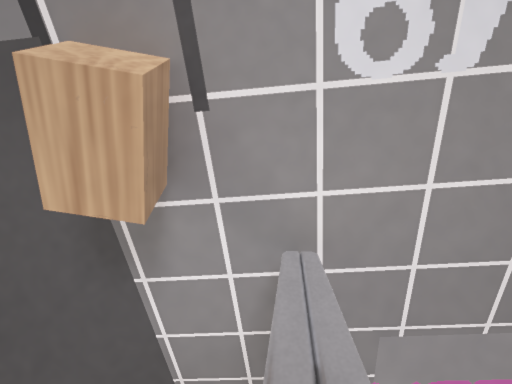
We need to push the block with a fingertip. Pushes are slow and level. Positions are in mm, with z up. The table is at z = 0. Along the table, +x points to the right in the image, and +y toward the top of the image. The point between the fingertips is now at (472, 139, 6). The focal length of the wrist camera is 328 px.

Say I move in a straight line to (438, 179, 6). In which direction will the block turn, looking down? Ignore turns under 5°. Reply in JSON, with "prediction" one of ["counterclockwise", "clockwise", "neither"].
{"prediction": "counterclockwise"}

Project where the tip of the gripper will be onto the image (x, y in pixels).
(146, 117)
